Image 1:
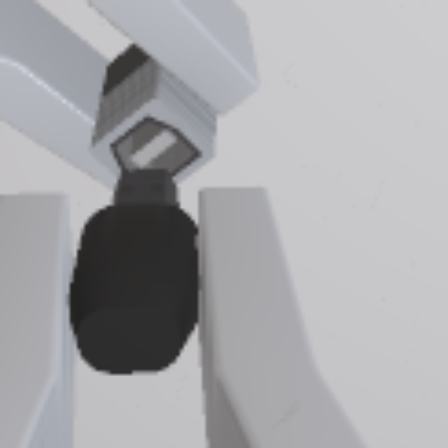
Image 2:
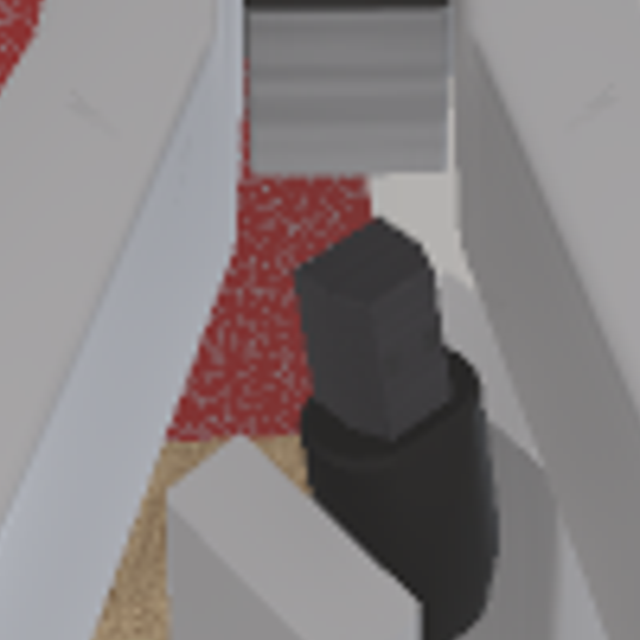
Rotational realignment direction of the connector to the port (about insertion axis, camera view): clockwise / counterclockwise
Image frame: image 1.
counterclockwise

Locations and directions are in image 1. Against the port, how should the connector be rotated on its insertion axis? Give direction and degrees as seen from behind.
Anticlockwise 39°

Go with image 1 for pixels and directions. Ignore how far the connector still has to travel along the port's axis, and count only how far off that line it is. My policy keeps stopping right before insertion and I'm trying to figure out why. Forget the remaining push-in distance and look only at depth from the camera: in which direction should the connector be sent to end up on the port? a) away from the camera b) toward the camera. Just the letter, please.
a

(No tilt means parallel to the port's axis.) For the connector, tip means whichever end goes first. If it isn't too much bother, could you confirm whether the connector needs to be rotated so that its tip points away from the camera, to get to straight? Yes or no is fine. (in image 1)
No

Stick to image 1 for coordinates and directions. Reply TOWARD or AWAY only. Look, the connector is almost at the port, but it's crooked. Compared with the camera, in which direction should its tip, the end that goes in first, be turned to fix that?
TOWARD

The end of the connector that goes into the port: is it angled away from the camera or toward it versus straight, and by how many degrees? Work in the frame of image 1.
Away from the camera, 8°
